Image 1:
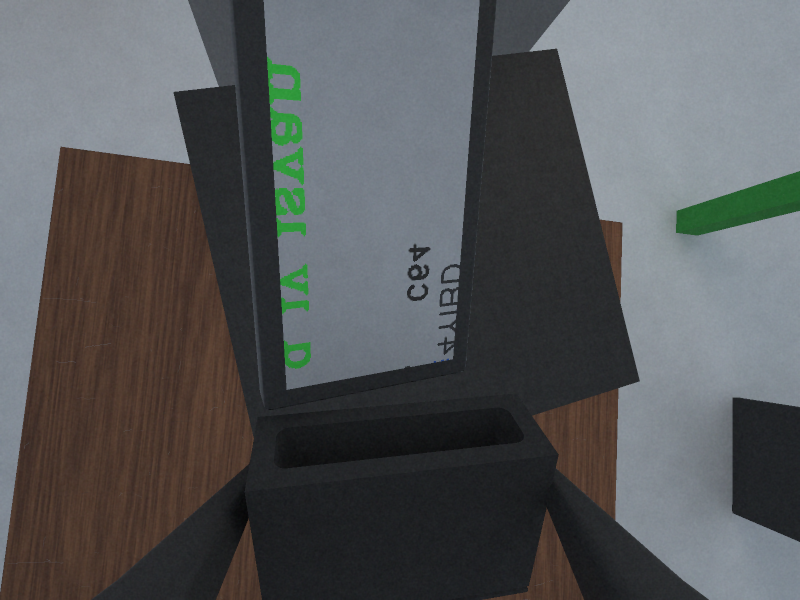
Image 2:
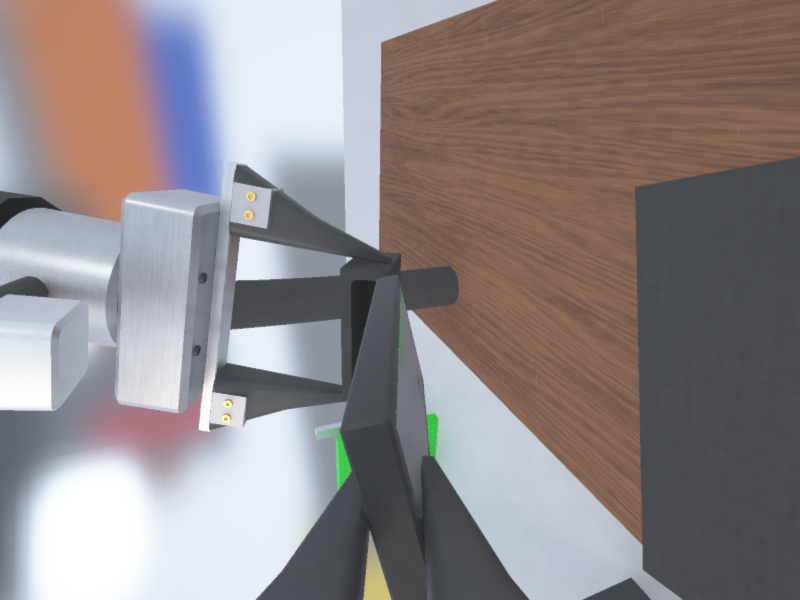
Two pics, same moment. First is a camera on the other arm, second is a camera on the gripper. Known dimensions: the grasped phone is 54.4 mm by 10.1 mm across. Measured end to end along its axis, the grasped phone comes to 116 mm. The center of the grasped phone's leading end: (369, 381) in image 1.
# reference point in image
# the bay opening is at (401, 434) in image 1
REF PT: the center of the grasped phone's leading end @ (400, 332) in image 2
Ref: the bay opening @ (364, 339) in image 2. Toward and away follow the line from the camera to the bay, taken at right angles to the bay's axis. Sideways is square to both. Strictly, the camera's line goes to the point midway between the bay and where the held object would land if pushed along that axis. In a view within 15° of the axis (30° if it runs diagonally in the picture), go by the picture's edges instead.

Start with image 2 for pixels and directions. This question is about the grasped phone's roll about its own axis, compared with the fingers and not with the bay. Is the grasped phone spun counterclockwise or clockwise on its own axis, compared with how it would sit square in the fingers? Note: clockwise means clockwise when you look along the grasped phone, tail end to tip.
Counterclockwise
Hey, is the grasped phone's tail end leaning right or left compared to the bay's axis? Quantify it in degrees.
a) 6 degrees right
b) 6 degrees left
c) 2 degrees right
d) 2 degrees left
a
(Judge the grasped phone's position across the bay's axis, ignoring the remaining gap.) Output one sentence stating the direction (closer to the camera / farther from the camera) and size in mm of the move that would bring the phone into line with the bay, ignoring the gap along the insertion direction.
Move it 11.5 mm farther from the camera.
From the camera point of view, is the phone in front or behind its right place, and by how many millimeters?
In front, 11.5 mm
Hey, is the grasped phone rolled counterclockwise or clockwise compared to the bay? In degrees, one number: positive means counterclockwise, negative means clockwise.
14
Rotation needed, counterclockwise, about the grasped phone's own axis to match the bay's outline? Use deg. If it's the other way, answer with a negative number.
-14
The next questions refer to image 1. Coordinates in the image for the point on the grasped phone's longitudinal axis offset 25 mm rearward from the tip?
(369, 291)
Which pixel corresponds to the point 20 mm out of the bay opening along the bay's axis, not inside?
(404, 361)
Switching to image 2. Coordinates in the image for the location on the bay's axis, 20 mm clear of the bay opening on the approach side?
(356, 355)
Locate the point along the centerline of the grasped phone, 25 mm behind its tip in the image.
(400, 354)
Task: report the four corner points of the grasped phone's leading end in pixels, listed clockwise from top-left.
(378, 279), (396, 275), (422, 381), (404, 385)
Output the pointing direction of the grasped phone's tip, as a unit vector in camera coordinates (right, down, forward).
[0.01, -0.29, 0.96]
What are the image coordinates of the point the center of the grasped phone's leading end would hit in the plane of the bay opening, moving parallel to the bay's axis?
(401, 330)
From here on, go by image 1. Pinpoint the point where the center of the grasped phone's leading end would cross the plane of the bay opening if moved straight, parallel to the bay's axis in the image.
(369, 392)
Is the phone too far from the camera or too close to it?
Too far from the camera, by 16.3 mm.
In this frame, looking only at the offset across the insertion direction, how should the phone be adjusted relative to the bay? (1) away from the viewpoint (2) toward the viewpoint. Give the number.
2
